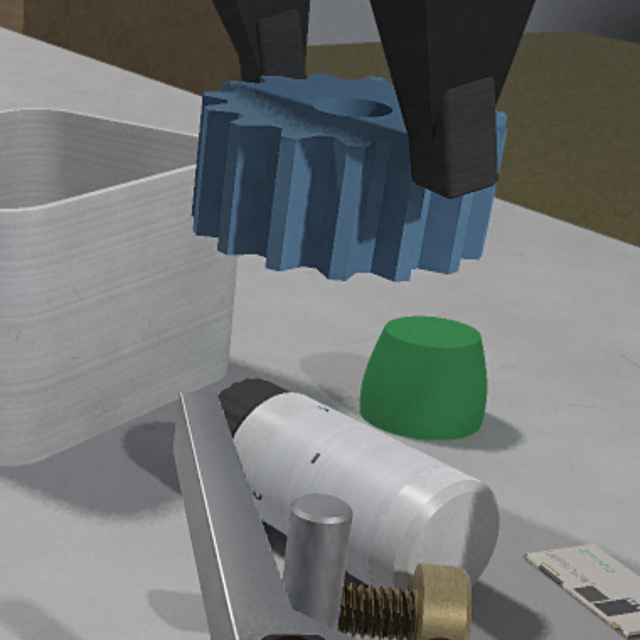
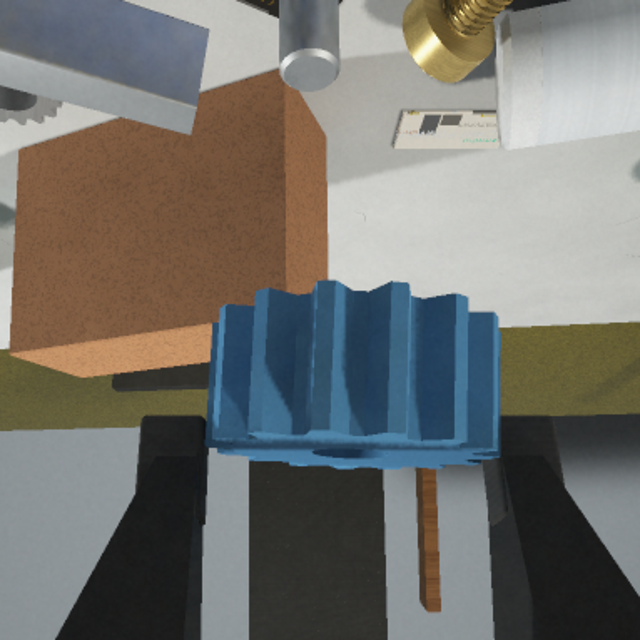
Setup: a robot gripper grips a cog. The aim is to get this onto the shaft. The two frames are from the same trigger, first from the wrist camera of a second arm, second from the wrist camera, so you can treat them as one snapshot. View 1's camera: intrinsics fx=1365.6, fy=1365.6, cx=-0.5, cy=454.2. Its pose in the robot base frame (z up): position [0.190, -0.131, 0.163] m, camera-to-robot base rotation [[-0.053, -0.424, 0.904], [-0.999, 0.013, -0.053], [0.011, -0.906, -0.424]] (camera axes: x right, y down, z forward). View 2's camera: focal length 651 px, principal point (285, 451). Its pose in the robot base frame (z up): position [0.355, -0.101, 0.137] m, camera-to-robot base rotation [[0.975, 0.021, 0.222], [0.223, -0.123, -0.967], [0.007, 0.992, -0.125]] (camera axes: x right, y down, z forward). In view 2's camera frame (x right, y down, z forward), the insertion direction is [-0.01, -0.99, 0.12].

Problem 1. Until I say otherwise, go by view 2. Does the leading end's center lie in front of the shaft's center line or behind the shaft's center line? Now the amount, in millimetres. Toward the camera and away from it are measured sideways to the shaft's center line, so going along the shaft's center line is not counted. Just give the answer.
behind, 0.5 mm
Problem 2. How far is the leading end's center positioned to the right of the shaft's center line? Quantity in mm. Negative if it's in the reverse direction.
6.2
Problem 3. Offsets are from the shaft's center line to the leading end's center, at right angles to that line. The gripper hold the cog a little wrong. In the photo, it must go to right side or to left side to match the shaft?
Left side
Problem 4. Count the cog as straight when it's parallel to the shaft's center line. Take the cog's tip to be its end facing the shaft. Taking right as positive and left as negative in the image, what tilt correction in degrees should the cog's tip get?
-3°
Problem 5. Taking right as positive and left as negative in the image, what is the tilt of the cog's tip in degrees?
3°
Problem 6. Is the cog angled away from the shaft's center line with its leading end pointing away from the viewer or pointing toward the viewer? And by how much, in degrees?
0°
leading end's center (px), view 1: (334, 230)
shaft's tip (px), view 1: (322, 505)
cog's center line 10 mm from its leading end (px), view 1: (343, 165)
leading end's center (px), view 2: (353, 334)
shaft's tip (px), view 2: (309, 74)
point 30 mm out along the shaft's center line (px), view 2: (312, 251)
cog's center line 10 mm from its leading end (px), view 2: (351, 398)
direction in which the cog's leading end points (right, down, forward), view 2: [0.05, -0.99, 0.13]
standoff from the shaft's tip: 43.3 mm
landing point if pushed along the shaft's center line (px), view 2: (348, 74)
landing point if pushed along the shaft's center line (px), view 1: (304, 488)
